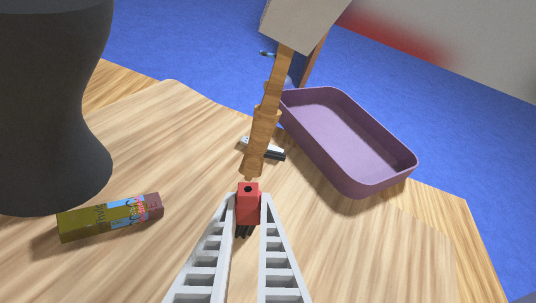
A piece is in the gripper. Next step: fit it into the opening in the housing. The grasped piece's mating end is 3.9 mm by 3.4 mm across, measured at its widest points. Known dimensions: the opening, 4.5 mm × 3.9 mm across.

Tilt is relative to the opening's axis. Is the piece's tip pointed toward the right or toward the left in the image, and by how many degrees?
Toward the left, 13°
